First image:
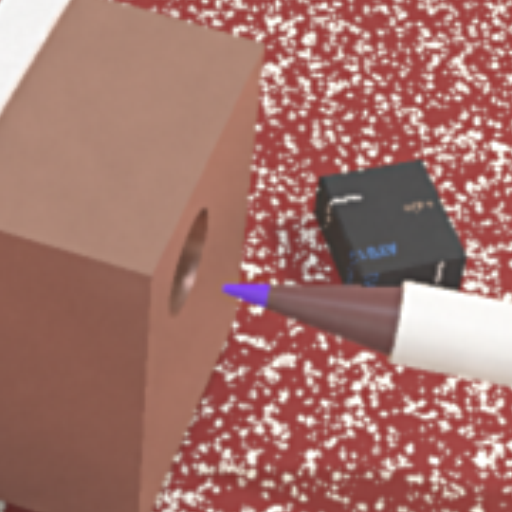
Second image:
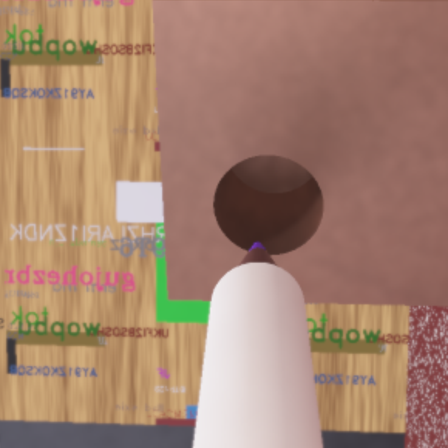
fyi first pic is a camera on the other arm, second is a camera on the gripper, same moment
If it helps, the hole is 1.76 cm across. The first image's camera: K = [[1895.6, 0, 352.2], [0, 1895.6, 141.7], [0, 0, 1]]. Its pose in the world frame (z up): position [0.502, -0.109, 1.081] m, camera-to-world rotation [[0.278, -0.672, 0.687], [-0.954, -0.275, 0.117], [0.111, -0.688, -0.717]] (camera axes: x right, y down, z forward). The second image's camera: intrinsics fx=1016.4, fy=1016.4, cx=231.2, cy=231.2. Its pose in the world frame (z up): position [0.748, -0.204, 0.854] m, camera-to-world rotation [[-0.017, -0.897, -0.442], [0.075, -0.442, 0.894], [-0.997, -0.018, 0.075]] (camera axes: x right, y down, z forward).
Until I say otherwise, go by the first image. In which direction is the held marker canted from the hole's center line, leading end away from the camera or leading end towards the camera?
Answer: towards

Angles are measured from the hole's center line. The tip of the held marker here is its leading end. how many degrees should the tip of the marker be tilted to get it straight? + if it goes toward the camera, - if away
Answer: -8°

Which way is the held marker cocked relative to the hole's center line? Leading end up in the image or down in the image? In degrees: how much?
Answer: 5° down

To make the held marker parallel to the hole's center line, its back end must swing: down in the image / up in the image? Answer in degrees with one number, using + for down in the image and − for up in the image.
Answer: 5

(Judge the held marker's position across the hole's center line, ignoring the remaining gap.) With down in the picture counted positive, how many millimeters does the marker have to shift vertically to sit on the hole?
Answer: -2.0 mm

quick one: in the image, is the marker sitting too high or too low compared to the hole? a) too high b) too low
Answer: b

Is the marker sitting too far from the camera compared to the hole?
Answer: No

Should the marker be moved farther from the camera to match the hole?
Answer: Yes
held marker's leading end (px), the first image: (223, 287)
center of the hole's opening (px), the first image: (188, 263)
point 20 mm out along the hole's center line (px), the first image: (315, 301)
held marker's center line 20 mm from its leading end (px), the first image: (355, 314)
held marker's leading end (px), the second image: (257, 245)
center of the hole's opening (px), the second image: (268, 206)
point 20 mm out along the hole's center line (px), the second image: (262, 265)
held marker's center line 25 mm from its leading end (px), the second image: (257, 303)
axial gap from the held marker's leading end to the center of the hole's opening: 6.7 mm
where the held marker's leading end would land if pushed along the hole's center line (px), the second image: (259, 226)
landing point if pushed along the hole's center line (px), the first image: (181, 275)

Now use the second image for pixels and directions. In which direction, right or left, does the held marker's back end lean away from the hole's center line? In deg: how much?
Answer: 2° right
